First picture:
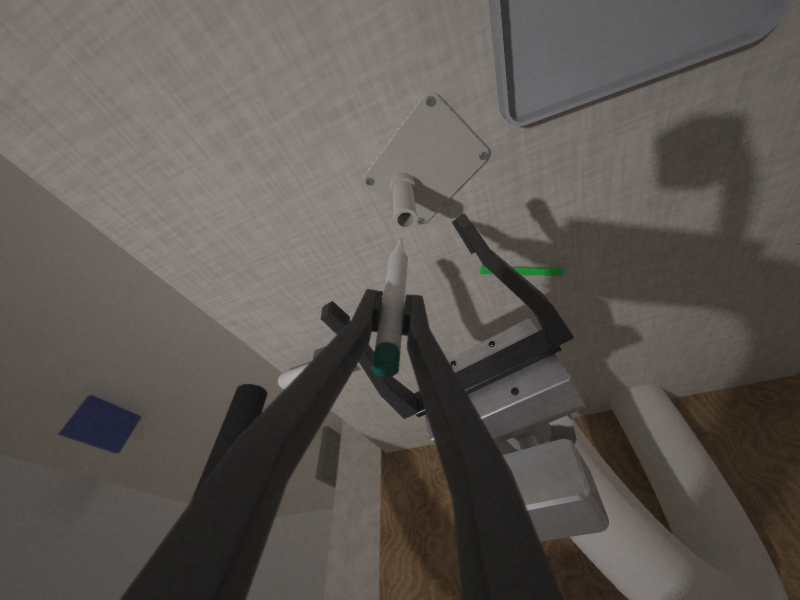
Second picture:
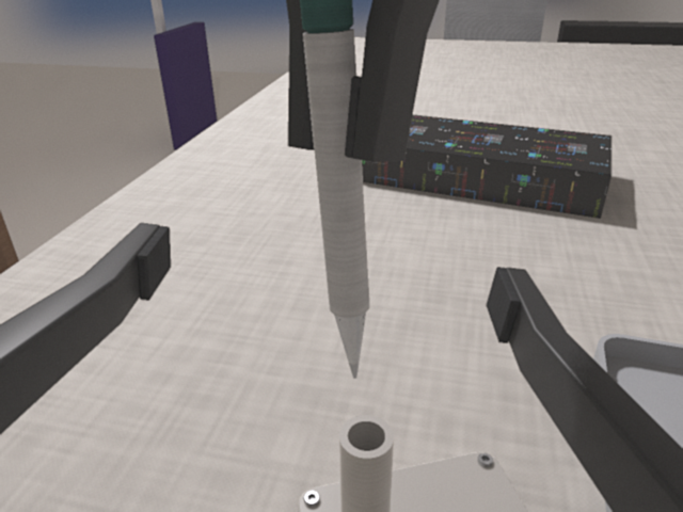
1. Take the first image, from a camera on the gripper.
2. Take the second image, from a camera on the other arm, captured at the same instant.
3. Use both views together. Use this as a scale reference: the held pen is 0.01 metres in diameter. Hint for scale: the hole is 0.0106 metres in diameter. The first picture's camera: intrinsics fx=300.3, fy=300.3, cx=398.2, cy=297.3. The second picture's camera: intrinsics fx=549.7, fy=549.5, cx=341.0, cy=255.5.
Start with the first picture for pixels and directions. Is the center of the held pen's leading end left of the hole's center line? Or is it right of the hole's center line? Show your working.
Leading end at (401, 238), hole at (405, 219)
Gap along the axis ≈ 20.4 mm
Pushed straight in, it lands at (400, 220)
Its miss has a component of 5.5 px left
Scale that way ≈ 1.55 px/mm
Offset = 5.5 / 1.55 = 3.5 mm
Final answer: Left
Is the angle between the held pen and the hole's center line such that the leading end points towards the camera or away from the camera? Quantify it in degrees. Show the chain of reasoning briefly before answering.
Leading end at (401, 238)
50 mm back along its center line: (394, 292)
If it were straight, that would be at (404, 295)
The difference has a component of 3.1 px towards the camera
At about 1.55 px/mm, that's 3.1 / 1.55 = 2.0 mm
Its tail end leans asin(2.0 / 50) = 2° that way, so its leading end points away from the camera
Final answer: 2 degrees away
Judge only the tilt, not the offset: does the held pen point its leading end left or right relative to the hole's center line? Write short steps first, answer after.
Leading end at (401, 238)
50 mm back along its center line: (394, 292)
If it were straight, that would be at (404, 295)
The difference has a component of 9.9 px left
At about 2.11 px/mm, that's 9.9 / 2.11 = 4.7 mm
Its tail end leans asin(4.7 / 50) = 5° that way, so its leading end points right
Final answer: Right
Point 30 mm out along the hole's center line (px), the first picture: (407, 246)
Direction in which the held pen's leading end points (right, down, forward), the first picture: [0.07, -0.66, 0.75]
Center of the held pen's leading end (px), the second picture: (355, 377)
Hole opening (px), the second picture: (366, 435)
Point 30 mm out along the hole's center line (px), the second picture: (367, 353)
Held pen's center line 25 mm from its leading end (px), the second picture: (348, 295)
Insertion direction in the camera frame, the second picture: [0.01, 0.86, 0.51]
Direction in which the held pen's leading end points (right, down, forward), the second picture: [0.07, 0.90, 0.44]
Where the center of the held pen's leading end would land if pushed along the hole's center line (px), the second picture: (355, 431)
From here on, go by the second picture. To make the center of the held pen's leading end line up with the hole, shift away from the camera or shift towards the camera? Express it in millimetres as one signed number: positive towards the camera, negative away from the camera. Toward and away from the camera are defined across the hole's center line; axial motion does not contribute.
1.5
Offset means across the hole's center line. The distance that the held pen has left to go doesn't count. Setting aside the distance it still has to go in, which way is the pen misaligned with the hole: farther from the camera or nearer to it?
Farther
